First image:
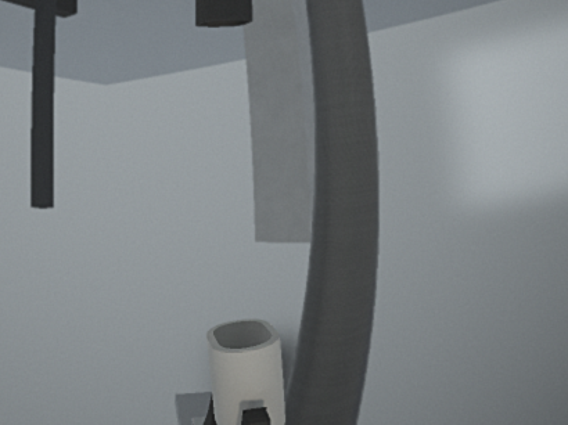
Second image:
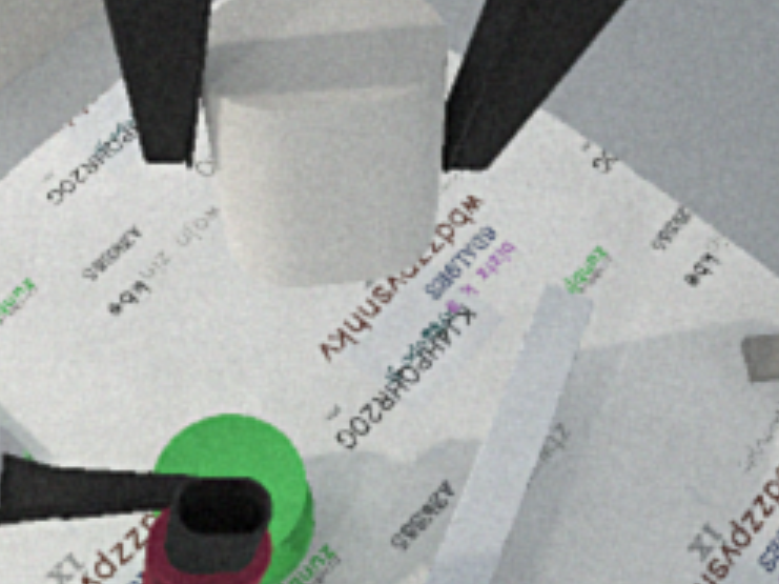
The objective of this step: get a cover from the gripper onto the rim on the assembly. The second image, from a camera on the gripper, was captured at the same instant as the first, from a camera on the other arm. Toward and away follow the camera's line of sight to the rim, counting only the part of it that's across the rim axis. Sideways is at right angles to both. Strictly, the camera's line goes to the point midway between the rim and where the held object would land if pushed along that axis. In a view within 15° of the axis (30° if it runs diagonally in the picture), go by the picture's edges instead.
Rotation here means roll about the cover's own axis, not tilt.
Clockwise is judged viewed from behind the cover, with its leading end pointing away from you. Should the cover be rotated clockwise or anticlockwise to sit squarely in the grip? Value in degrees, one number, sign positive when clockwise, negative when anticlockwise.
-1
